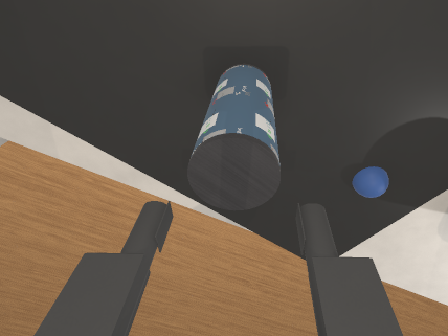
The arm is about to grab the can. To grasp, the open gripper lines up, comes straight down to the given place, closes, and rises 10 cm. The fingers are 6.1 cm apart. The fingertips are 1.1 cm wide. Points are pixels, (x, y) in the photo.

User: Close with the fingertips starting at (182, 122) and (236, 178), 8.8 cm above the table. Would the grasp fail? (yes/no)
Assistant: yes
